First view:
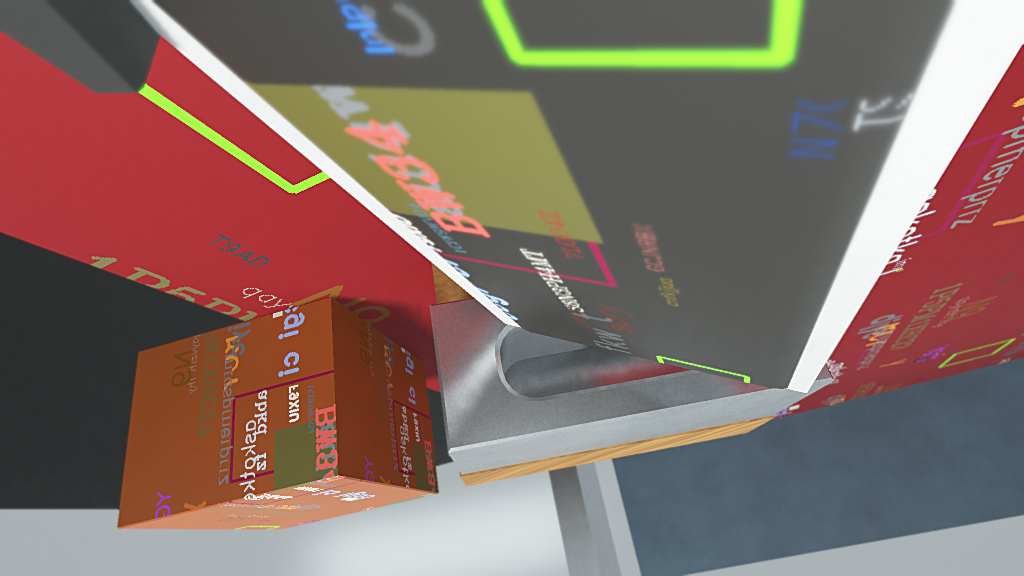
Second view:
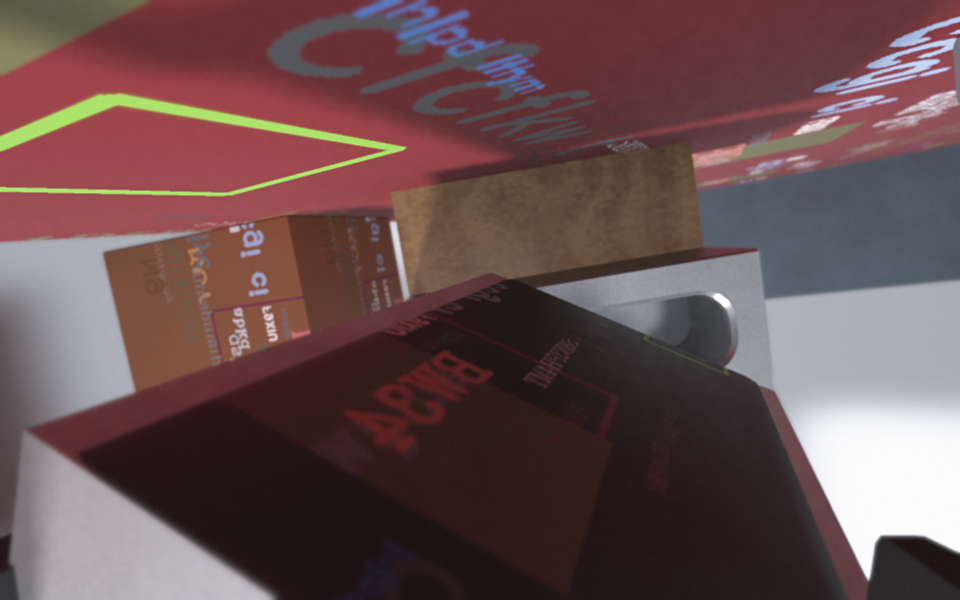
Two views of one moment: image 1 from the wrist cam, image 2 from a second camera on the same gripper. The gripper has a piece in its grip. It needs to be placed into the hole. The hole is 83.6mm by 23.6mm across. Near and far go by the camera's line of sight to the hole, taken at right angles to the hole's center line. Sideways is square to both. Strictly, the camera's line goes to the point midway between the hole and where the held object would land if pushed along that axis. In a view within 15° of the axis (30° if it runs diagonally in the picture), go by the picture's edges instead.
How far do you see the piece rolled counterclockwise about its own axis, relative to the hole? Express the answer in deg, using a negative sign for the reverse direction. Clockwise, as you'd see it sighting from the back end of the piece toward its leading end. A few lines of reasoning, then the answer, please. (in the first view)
Across its leading end, its midline runs from (517, 292) to (816, 352)
Matched to the hole, that would run from (513, 359) to (805, 272)
So it's rolled about 30° clockwise
=> -30
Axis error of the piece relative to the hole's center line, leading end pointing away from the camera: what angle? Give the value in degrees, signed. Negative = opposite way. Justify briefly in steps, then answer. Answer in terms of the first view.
Leading end at (649, 319)
50 mm back along its center line: (617, 241)
If it were straight, that would be at (705, 218)
The difference has a component of 50.4 px closer to the camera
At about 4.3 px/mm, that's 50.4 / 4.3 = 11.7 mm
Its back end leans asin(11.7 / 50) = 14° that way, so its leading end points farther from the camera
=> 14
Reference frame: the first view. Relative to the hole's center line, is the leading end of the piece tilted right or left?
Right
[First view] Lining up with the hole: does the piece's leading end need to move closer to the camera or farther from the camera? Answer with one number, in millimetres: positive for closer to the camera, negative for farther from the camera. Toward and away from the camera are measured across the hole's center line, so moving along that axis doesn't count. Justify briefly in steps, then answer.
The first view: leading end at (649, 319), hole at (638, 339)
The second view: leading end at (610, 361), hole at (598, 349)
Let g be the gap along the axis, d the offset away from the first view's camera, and s the offset to the right in the first view
s ≈ 0.2 mm
In the first view it looks 6.4 mm out along the axis: 0.41 g + 0.91 d = 6.4
In the second view it looks 0.1 mm across the axis (down is positive): -0.99 d - 0.17 s = 0.1
Solving: g = 15.9 mm, d = -0.1 mm
=> -0.1
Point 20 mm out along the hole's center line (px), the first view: (652, 312)
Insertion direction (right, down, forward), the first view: [0.01, 0.44, 0.90]
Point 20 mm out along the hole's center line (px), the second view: (613, 364)
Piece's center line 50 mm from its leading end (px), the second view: (579, 427)
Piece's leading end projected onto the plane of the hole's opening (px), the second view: (598, 350)
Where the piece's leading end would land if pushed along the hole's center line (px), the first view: (638, 339)
